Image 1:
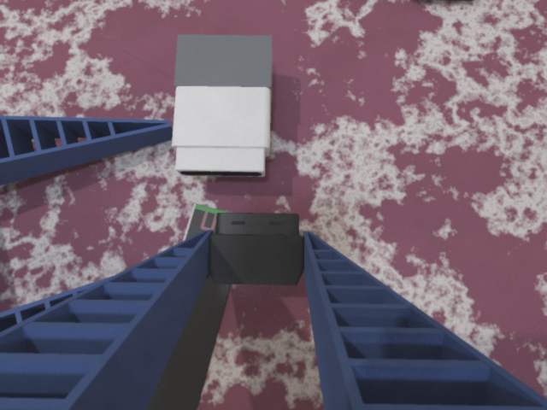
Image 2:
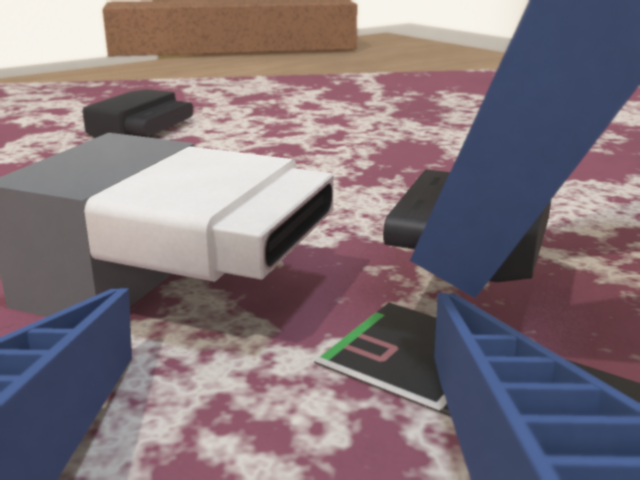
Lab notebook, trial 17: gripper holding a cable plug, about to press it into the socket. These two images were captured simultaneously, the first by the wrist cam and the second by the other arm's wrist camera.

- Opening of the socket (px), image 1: [221, 173]
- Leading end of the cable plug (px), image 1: [257, 214]
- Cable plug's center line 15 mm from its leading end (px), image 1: [257, 249]
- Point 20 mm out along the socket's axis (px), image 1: [219, 219]
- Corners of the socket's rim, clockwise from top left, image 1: [178, 170], [260, 172], [261, 176], [183, 175]
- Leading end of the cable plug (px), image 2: [406, 204]
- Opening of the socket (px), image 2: [301, 221]
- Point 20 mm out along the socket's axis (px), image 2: [395, 236]
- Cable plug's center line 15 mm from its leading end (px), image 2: [475, 213]
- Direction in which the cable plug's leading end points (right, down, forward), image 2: [-0.93, -0.15, 0.33]
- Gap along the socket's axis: 17.6 mm
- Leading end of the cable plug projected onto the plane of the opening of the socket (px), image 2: [330, 193]
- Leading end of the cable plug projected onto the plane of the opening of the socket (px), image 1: [258, 173]
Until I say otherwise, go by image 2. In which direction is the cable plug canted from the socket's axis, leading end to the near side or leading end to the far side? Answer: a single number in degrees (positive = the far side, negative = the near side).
0
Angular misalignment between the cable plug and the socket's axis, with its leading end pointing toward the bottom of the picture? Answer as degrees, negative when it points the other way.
0
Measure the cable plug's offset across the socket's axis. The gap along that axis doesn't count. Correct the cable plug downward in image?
Yes
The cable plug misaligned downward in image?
No
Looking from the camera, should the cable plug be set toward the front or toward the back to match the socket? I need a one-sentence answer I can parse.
It should be set toward the front.
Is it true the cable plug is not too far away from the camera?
No
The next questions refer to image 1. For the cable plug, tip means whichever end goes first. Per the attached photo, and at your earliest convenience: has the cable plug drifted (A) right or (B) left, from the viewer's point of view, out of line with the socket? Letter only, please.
A
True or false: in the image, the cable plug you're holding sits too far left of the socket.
False
